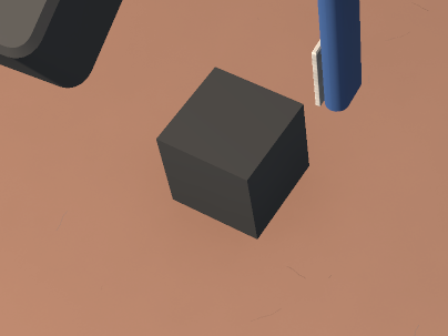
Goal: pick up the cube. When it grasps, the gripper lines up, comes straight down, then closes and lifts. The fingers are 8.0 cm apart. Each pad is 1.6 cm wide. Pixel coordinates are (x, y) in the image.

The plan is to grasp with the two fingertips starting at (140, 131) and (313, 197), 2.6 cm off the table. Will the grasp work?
Yes
